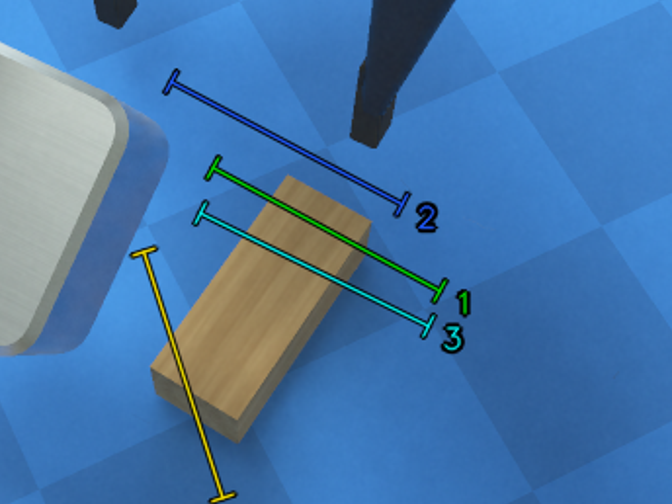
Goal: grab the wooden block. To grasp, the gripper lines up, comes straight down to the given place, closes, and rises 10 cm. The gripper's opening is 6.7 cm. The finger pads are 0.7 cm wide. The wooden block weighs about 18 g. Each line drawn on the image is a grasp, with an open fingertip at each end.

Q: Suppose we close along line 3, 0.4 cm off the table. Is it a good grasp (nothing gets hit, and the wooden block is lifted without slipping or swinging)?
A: Yes.
